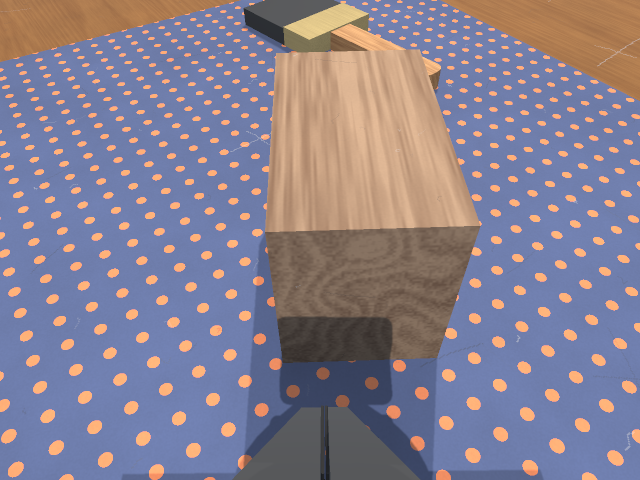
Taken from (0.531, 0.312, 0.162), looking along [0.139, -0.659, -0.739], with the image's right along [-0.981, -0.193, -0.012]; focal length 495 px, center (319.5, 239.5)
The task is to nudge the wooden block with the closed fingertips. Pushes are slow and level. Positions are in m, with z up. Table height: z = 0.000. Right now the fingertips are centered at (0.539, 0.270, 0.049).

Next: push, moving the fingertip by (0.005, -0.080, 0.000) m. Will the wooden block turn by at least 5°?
No.

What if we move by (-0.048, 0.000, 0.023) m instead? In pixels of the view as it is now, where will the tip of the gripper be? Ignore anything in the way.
(589, 436)

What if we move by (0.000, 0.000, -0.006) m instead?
(324, 442)
